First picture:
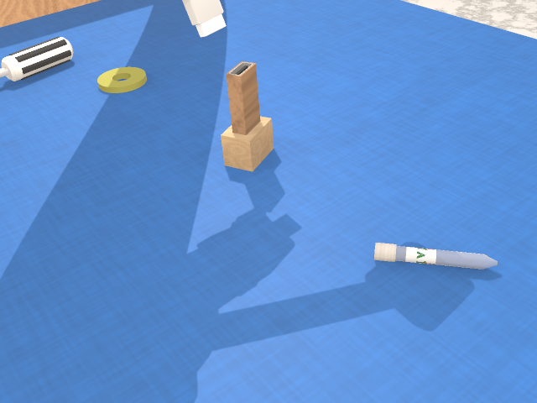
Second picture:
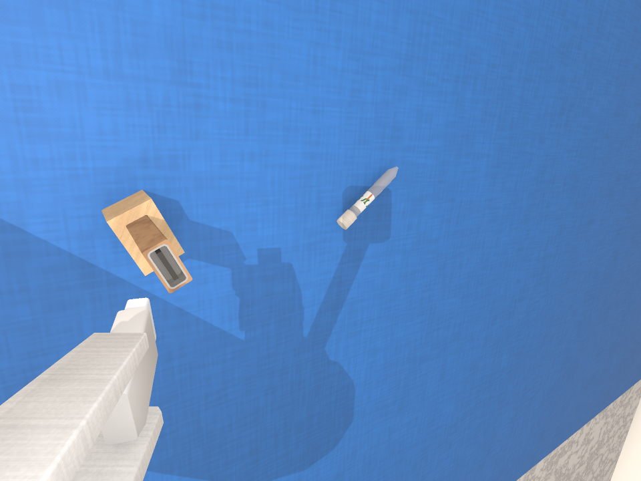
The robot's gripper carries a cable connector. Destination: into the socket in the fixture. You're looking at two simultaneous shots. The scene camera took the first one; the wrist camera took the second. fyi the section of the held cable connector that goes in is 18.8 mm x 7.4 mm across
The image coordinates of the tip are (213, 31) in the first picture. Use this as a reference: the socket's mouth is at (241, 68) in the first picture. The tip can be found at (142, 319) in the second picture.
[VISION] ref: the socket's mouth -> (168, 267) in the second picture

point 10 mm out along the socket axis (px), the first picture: (239, 54)
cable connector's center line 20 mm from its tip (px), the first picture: (201, 2)
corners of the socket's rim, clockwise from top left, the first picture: (229, 73), (242, 62), (252, 63), (239, 75)
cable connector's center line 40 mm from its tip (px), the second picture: (119, 405)
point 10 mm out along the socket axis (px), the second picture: (174, 275)
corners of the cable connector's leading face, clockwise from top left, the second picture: (126, 299), (149, 297), (156, 338), (135, 341)
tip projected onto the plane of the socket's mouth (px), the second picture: (131, 293)
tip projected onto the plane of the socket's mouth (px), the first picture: (217, 66)
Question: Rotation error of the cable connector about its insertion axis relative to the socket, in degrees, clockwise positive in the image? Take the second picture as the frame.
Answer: +21.2
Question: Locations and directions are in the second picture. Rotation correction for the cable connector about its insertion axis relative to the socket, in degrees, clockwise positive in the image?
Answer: -21.2
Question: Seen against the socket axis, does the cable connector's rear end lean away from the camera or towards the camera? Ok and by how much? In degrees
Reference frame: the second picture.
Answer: away, 0.2 degrees
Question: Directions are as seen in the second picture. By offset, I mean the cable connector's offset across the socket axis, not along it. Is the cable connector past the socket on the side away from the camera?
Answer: Yes
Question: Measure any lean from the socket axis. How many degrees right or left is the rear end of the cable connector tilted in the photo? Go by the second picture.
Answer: 19.5° left.
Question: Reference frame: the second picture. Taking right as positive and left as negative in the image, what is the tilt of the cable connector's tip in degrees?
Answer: 19.5°
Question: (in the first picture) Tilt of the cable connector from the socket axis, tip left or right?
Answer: right
